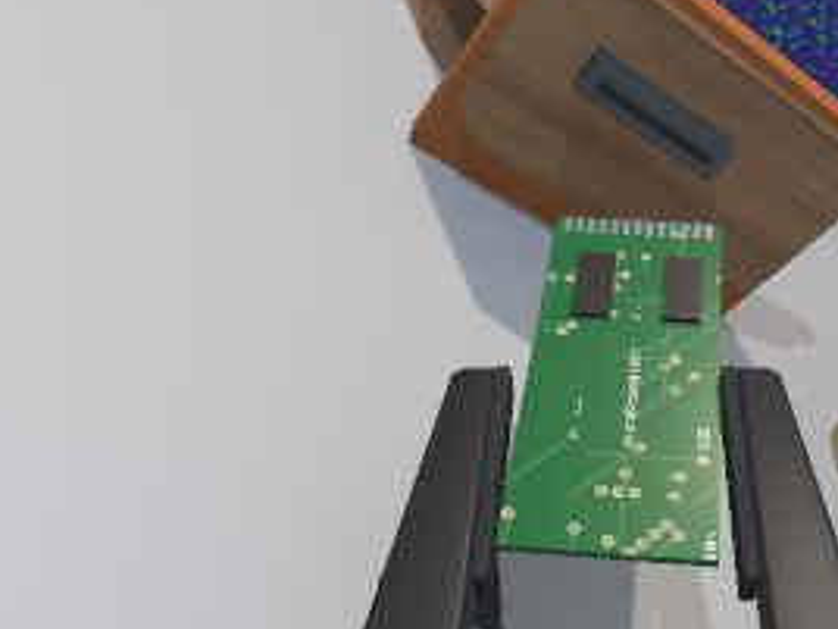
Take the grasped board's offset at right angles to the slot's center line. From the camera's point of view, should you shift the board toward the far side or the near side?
The far side

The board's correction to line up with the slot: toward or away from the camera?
Away

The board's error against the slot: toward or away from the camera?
Toward

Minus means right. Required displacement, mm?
-4 mm

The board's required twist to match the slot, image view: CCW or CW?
CW

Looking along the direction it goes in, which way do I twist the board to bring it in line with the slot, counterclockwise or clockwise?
Twist it 37.5° clockwise.

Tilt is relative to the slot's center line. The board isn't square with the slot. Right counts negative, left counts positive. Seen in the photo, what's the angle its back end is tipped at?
4.9°

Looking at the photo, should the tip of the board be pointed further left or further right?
It should be pointed further left.
